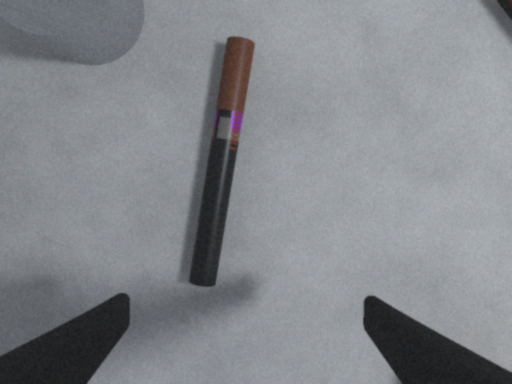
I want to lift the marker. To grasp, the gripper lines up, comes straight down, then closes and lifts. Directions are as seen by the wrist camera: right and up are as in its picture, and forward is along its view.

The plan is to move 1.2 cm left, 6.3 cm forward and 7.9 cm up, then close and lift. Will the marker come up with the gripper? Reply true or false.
true

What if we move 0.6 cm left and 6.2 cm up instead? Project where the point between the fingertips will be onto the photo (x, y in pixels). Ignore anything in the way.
[234, 164]

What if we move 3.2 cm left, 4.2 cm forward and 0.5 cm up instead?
[188, 278]

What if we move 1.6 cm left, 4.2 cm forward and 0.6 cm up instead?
[218, 275]

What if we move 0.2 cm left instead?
[243, 311]
